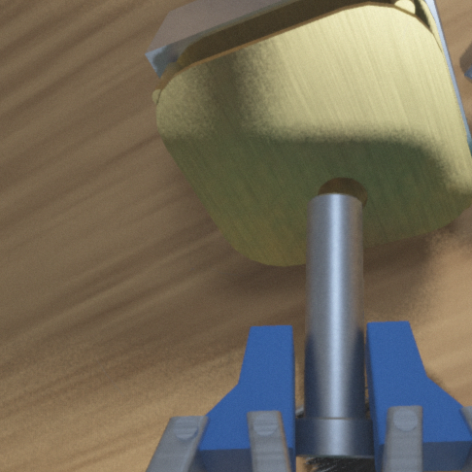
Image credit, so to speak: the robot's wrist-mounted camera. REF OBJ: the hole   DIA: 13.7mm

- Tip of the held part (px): x=334, y=202
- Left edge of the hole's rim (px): x=317, y=196
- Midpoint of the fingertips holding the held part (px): x=329, y=341
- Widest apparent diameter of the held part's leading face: 49 px
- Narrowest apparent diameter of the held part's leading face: 19 px
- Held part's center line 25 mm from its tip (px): x=334, y=304
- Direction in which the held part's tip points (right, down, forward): [0.01, -0.94, 0.33]
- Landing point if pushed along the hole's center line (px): x=336, y=162
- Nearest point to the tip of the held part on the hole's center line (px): x=341, y=238

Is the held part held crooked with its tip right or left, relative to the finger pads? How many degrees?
2.7° right

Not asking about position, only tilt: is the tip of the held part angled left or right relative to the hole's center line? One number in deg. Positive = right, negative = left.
-2.4

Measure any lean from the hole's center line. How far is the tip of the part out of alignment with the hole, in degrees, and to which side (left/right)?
2.4 degrees, left

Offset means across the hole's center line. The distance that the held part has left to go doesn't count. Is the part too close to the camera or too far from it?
Too close

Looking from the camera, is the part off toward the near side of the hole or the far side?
Near side

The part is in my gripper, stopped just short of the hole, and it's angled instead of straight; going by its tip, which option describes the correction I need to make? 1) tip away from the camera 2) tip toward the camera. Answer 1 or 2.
1

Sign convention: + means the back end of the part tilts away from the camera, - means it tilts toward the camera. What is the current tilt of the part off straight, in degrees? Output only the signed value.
+29.0

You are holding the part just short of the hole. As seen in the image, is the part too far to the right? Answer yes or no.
No

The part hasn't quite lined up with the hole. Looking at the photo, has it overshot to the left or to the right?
It has overshot to the left.
